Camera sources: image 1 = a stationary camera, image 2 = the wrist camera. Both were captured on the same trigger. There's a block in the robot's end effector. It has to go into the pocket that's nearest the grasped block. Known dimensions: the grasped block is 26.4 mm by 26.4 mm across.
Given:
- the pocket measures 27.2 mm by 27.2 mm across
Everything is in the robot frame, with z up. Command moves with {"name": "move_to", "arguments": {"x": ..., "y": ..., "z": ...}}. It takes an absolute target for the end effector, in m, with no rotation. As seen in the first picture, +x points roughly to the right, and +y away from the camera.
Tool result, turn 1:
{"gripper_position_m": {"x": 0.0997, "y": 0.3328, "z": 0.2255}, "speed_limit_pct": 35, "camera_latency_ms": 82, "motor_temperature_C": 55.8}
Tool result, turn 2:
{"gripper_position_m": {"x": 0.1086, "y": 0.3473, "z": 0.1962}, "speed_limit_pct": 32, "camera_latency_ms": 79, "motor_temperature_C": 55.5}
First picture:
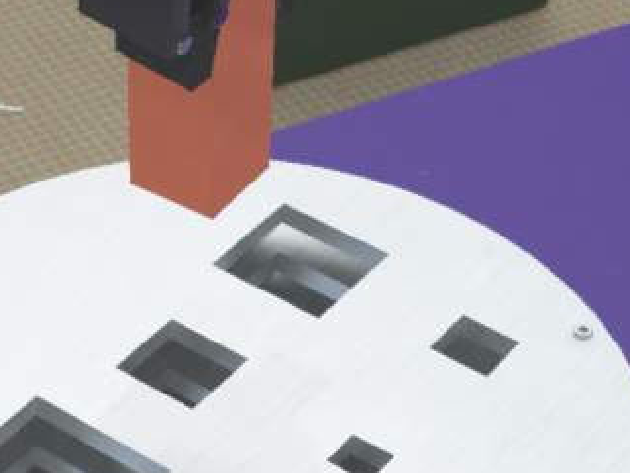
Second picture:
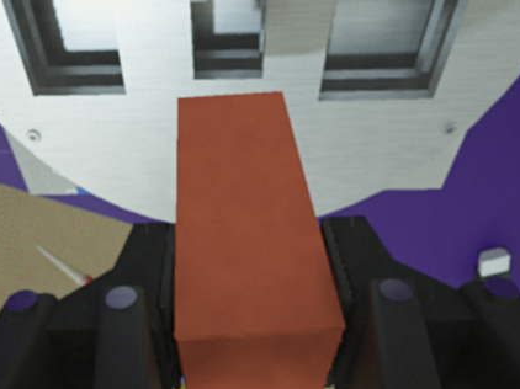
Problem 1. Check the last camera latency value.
79 ms

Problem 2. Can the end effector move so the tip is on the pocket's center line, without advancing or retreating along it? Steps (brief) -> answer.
Now at {"x": 0.1086, "y": 0.3473, "z": 0.1962}
Move by {"x": -0.0008, "y": -0.0005, "z": 0.0000}
x: 0.1086 - 0.0008 = 0.1078
y: 0.3473 - 0.0005 = 0.3468
z: 0.1962 + 0.0000 = 0.1962
So: {"name": "move_to", "arguments": {"x": 0.1078, "y": 0.3468, "z": 0.1962}}

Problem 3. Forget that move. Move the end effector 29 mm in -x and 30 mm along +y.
{"name": "move_to", "arguments": {"x": 0.0796, "y": 0.3773, "z": 0.1962}}

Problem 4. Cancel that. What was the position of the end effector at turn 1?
{"x": 0.0997, "y": 0.3328, "z": 0.2255}
